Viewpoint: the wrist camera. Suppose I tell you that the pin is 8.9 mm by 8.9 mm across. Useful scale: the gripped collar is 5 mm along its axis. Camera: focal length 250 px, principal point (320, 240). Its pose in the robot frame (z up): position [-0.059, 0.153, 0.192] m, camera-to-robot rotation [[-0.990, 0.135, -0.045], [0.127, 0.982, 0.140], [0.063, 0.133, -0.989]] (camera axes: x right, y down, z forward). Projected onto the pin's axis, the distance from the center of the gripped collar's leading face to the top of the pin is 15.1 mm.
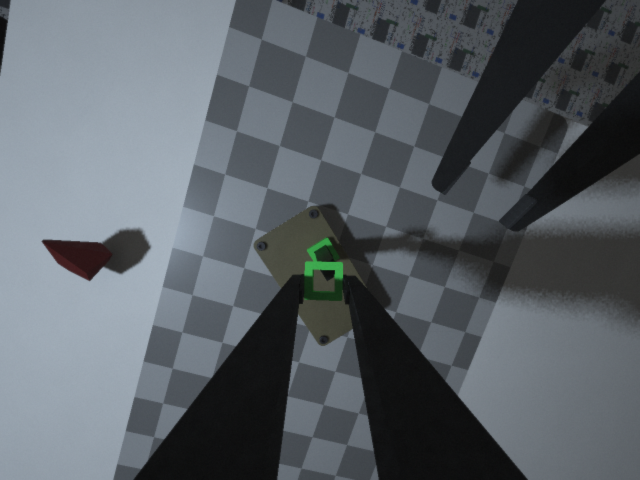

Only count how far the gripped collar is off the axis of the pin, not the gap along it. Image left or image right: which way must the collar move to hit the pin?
Image right
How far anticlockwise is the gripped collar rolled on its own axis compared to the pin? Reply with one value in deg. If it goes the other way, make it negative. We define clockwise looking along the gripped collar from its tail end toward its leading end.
-33
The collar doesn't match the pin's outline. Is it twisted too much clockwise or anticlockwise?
clockwise
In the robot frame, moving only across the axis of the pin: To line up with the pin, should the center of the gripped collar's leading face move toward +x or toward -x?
-x
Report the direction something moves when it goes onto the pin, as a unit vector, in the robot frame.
[0.00, 0.00, -1.00]
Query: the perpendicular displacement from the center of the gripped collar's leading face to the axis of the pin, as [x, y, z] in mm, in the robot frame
[-4.3, -0.3, 0.0]
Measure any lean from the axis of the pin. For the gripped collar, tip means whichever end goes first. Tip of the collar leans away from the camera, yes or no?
Yes
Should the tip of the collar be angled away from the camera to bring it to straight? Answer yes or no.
no
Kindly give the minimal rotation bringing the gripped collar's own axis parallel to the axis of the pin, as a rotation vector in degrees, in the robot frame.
[-13, -8, 0]
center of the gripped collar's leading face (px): (324, 280)
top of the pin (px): (329, 270)
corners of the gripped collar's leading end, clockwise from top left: (306, 261), (343, 262), (342, 299), (305, 298)
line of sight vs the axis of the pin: 16 deg
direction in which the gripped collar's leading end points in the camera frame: [0.10, 0.08, 0.99]
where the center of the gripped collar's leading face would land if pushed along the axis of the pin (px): (322, 271)
